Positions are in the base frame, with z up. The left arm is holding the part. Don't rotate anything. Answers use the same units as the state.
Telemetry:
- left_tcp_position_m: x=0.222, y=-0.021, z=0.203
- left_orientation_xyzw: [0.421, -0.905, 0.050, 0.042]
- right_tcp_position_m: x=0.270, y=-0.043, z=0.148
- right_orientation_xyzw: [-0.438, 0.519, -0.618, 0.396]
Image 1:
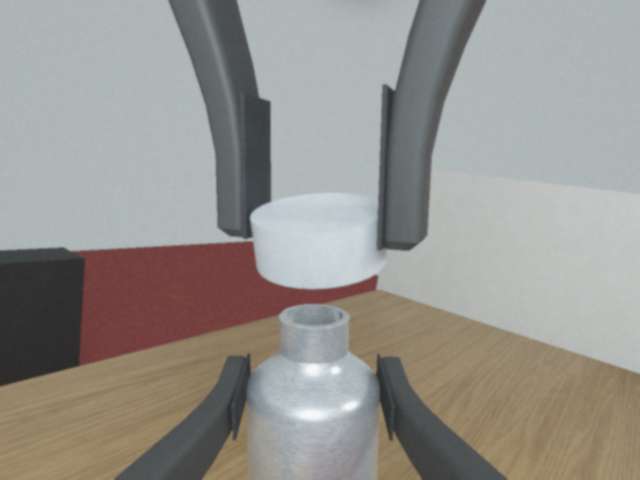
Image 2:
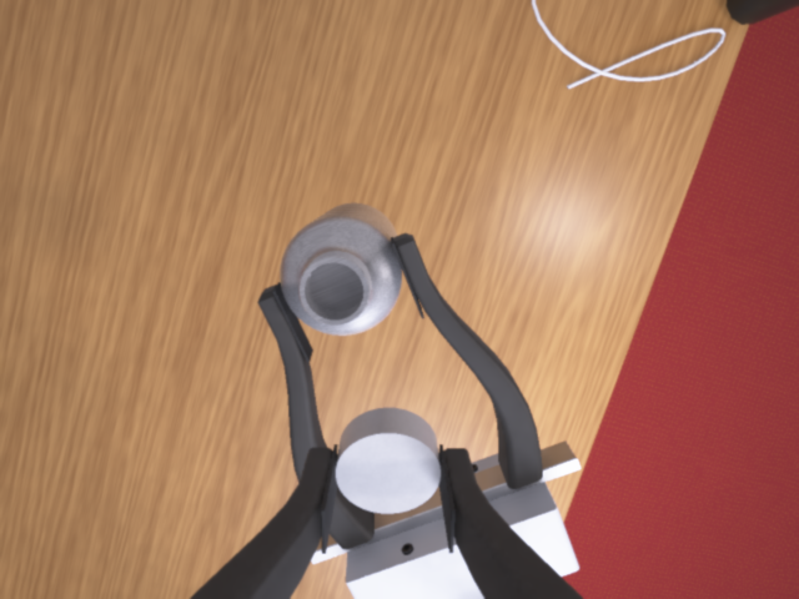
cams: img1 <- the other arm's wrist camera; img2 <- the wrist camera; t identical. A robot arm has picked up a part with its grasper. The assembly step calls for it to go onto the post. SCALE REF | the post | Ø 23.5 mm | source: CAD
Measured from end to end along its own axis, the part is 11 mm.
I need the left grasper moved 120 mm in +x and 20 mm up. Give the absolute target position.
x=0.342, y=-0.021, z=0.223
